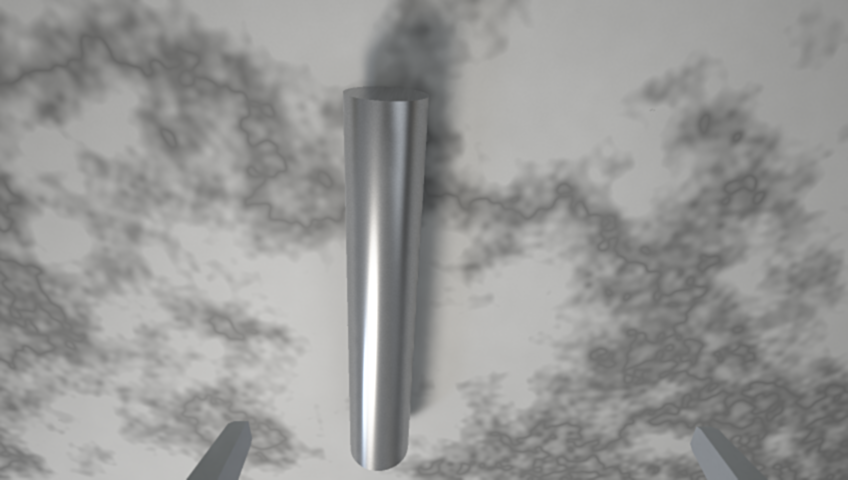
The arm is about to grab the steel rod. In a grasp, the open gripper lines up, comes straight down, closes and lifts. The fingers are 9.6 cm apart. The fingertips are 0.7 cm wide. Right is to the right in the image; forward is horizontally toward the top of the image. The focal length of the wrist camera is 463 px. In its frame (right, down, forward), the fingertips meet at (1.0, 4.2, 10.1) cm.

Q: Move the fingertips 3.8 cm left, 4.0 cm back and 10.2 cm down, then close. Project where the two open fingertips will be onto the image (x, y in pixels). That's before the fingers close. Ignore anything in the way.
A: (259, 309) and (471, 311)

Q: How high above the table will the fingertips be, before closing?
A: 1.0 cm

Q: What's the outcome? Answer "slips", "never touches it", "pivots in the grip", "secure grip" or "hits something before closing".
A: secure grip
